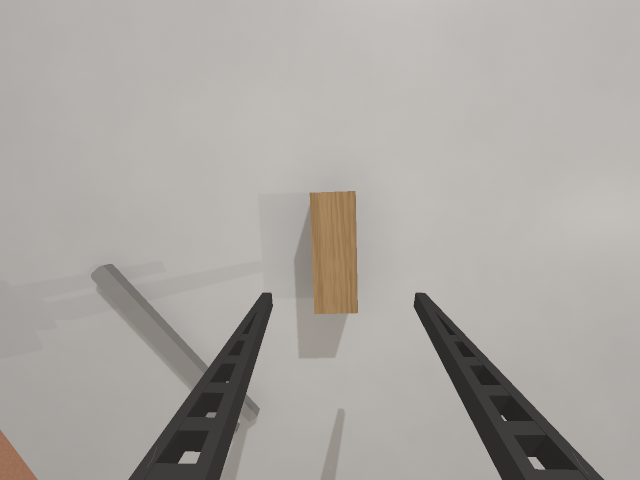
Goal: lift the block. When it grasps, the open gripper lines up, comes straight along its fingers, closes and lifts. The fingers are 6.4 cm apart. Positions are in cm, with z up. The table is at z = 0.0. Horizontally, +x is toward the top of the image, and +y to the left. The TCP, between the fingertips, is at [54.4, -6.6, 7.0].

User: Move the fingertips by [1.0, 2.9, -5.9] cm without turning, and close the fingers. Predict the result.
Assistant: A finger hits the block on the way in.
